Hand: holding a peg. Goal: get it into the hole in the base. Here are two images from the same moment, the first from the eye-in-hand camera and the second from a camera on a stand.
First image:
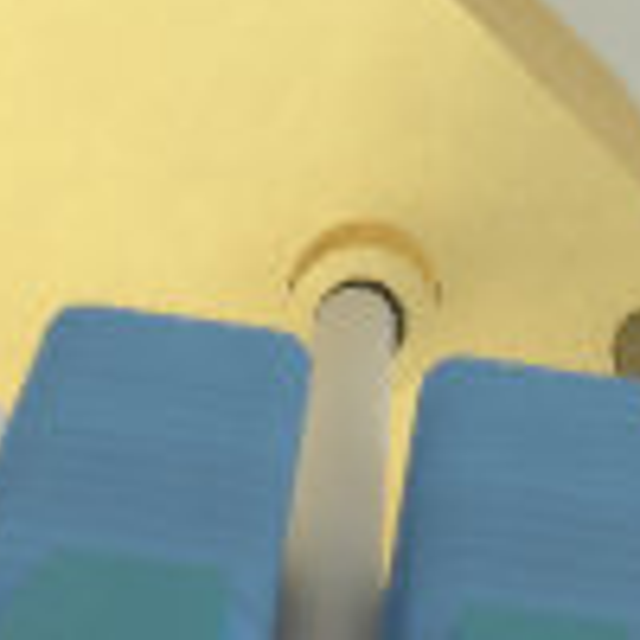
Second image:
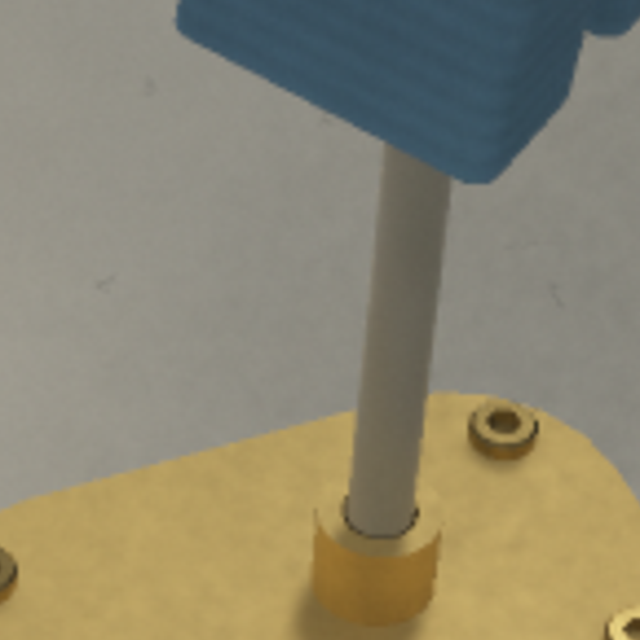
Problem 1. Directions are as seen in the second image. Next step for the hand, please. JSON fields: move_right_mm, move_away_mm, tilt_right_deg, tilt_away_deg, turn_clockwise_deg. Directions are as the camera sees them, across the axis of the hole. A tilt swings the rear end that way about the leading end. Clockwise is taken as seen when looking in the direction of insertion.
{"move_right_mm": 0.0, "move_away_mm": 0.3, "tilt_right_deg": 0, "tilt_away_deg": 0, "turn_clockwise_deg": 0}

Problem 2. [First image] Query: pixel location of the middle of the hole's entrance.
[359, 326]

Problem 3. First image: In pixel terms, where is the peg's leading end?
[353, 329]

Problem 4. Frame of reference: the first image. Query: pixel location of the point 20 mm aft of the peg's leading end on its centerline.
[342, 441]

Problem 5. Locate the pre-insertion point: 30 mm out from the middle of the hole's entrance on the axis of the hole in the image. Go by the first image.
[341, 505]

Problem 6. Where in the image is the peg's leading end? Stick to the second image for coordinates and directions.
[379, 513]

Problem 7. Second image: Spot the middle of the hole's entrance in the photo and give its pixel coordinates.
[380, 511]

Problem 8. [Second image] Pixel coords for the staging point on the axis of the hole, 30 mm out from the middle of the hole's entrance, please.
[418, 137]

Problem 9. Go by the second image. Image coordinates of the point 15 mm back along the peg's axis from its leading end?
[399, 334]

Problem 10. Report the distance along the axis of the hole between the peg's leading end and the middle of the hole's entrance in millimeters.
0.2 mm

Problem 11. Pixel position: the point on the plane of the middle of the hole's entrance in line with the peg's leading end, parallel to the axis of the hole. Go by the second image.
[379, 514]

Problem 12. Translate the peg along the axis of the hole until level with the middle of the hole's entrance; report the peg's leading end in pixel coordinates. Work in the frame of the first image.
[353, 328]
